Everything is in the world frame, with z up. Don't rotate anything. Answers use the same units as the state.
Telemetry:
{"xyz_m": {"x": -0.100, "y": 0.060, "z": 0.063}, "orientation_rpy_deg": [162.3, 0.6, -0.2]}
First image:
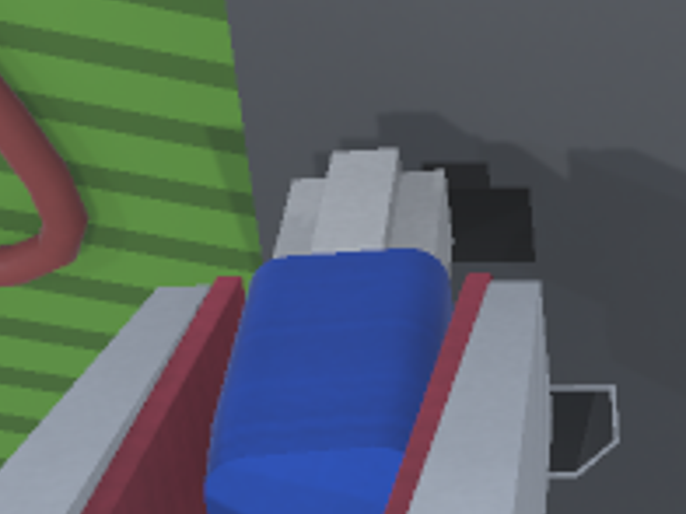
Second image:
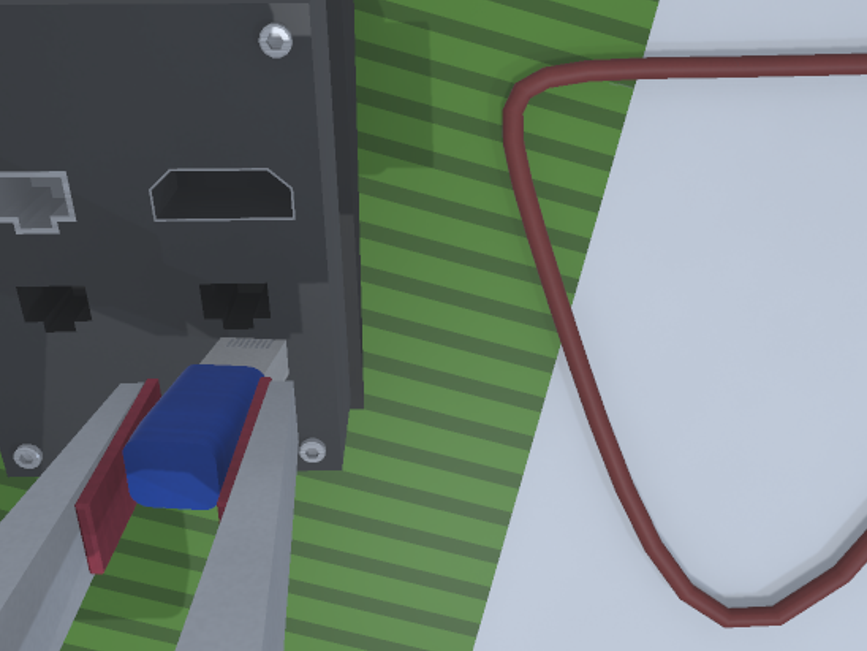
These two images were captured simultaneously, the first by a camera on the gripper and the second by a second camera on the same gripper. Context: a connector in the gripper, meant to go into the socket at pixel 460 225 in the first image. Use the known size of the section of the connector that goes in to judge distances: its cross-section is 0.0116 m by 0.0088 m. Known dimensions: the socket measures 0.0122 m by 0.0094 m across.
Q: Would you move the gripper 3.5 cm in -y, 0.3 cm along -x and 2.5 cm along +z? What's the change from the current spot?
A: {"x": -0.003, "y": -0.035, "z": 0.025}
